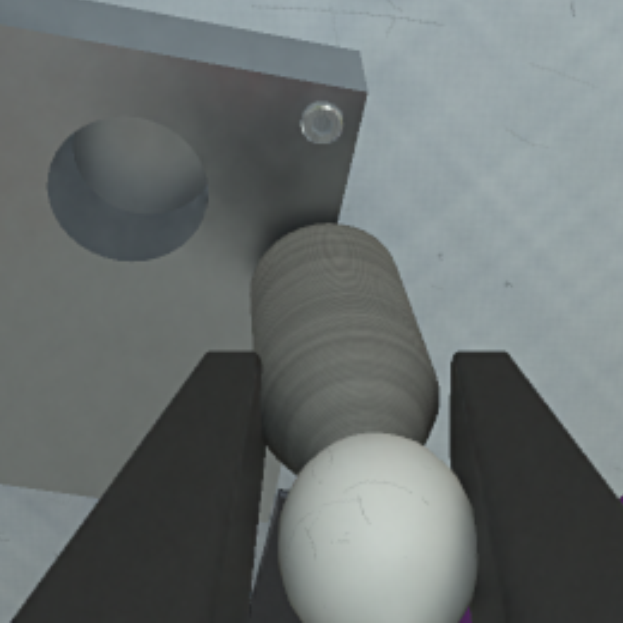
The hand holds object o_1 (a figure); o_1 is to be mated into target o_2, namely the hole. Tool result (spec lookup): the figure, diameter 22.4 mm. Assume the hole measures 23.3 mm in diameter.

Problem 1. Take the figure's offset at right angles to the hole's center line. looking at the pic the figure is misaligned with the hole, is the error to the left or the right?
to the right
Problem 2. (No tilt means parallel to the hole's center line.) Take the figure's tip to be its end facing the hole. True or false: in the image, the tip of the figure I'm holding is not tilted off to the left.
False
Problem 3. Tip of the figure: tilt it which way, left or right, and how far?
5° to the right
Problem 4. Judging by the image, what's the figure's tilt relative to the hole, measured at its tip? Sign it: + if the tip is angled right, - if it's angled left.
-5°
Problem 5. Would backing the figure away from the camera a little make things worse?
Yes
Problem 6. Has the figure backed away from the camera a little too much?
Yes
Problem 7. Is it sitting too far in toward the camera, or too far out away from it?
Too far out away from it
